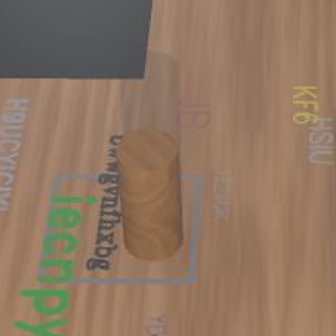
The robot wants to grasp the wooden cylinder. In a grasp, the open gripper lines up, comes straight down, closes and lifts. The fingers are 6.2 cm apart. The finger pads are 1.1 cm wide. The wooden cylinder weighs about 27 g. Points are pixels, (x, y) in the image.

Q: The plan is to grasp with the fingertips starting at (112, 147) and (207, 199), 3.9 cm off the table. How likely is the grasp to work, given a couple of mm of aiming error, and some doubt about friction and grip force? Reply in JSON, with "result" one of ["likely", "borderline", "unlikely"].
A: {"result": "likely"}
